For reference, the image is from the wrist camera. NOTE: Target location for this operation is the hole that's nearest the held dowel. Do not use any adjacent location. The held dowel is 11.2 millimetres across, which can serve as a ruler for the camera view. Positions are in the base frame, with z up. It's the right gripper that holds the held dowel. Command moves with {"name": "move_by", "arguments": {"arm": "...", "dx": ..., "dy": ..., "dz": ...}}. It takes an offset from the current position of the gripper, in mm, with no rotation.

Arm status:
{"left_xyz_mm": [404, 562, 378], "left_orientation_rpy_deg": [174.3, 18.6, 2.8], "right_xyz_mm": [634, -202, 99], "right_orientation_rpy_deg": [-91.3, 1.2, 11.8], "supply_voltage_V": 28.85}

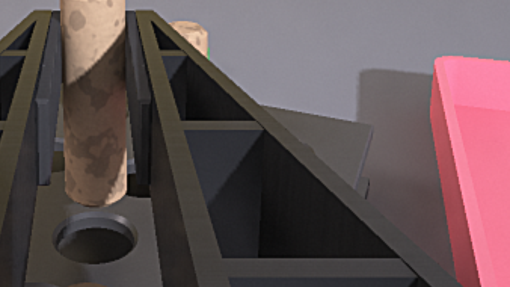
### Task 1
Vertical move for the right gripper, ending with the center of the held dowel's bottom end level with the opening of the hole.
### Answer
{"name": "move_by", "arguments": {"arm": "right", "dx": 0, "dy": 0, "dz": -8}}
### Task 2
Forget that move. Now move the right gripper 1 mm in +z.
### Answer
{"name": "move_by", "arguments": {"arm": "right", "dx": 0, "dy": 0, "dz": 1}}
